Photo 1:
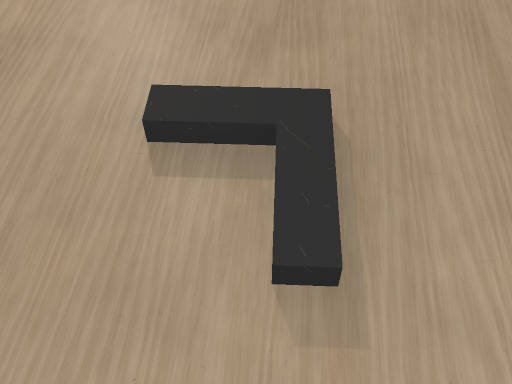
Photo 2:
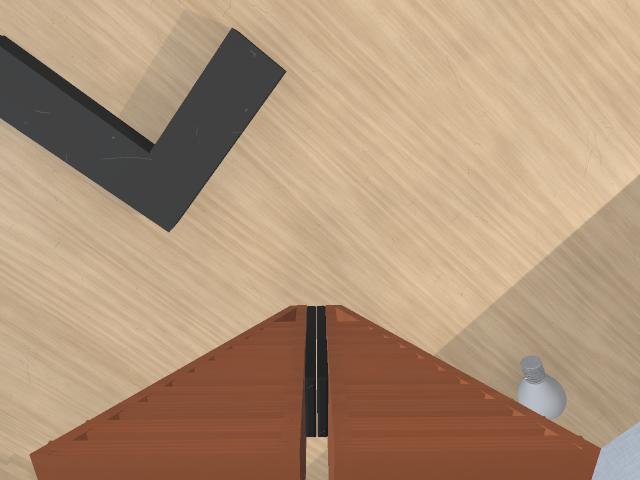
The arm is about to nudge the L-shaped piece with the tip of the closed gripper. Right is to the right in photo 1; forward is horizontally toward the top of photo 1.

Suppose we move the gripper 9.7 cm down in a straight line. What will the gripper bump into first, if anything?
Nothing
